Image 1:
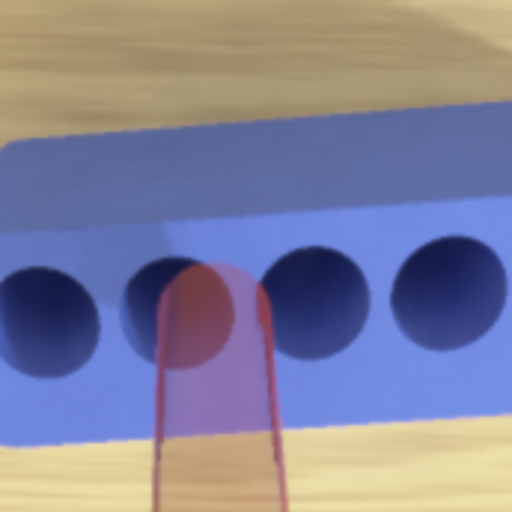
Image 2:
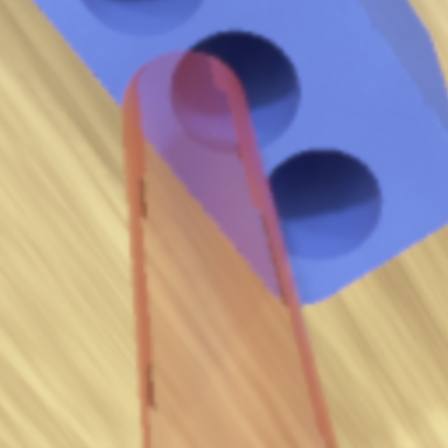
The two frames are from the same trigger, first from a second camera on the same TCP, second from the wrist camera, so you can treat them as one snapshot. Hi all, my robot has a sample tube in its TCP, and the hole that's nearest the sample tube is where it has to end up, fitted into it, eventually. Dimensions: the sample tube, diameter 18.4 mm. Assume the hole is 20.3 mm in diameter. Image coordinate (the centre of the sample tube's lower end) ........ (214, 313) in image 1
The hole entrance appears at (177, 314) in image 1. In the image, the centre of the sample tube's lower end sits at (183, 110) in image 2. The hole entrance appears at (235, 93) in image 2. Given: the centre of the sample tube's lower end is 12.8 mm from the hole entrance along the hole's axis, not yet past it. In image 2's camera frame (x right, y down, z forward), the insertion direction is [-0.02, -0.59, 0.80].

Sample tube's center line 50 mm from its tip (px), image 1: (219, 487)
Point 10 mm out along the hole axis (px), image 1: (175, 337)
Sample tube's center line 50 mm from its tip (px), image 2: (207, 255)
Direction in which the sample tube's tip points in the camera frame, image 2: [-0.10, -0.54, 0.83]
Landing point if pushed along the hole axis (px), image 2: (185, 76)
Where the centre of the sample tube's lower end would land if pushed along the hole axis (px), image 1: (213, 285)

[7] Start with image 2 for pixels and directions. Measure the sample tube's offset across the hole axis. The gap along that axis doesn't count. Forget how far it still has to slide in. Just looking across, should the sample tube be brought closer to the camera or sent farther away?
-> farther away

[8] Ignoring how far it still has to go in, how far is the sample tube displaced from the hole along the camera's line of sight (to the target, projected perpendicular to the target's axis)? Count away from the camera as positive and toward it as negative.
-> -3 mm

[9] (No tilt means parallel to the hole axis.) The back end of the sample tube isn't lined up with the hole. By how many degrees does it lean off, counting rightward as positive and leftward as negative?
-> +4°

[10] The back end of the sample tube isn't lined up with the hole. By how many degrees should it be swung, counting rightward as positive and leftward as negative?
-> -4°

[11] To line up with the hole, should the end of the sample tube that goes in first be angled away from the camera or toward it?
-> toward

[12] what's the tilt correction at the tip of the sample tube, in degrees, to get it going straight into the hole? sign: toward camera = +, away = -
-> +4°

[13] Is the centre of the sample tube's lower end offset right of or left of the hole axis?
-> Left

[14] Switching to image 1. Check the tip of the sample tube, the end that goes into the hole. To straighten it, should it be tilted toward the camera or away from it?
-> Away from it

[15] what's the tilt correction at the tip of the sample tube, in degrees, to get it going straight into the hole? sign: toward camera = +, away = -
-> -6°
